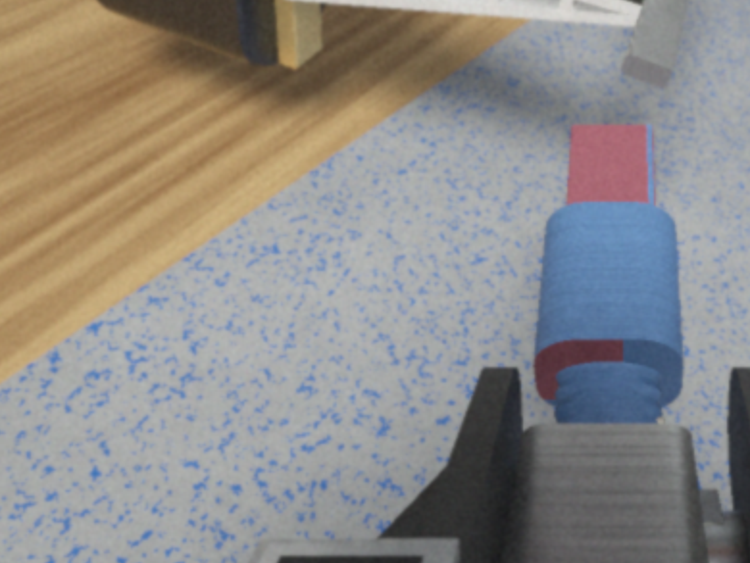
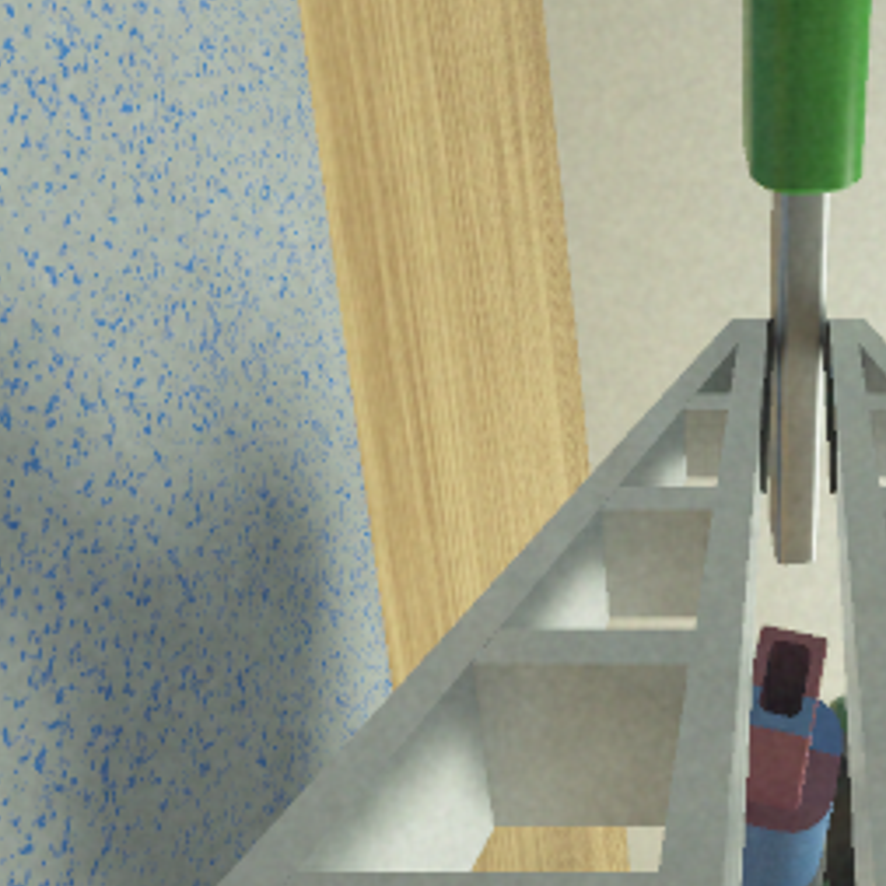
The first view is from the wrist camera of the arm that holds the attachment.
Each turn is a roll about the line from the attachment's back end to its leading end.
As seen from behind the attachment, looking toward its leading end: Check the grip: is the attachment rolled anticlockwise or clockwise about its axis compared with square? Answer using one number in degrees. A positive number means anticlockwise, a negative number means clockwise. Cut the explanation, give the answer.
0
